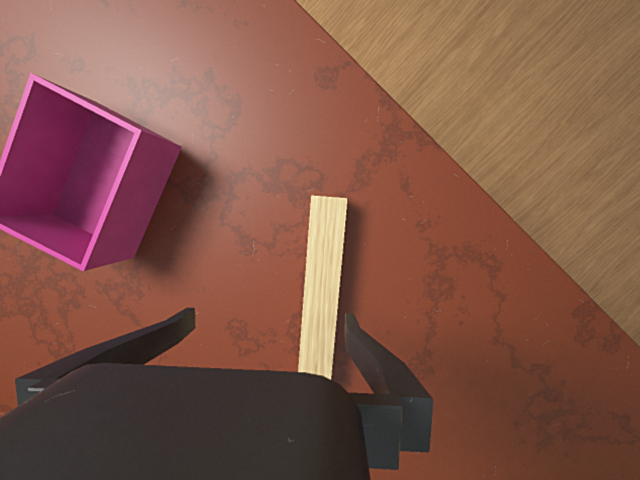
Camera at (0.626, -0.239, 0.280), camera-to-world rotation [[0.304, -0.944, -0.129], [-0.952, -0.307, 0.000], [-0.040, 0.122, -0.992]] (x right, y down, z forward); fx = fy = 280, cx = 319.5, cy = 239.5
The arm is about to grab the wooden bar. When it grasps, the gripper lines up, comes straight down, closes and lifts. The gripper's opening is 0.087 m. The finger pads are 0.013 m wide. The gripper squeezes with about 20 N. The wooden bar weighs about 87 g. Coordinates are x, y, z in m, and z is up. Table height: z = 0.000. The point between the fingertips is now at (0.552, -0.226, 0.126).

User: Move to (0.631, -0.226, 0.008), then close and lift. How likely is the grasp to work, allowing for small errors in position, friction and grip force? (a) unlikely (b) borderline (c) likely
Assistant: c

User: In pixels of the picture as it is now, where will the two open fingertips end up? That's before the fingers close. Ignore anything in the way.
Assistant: (274, 196) and (365, 198)

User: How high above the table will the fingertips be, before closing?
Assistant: 0.008 m
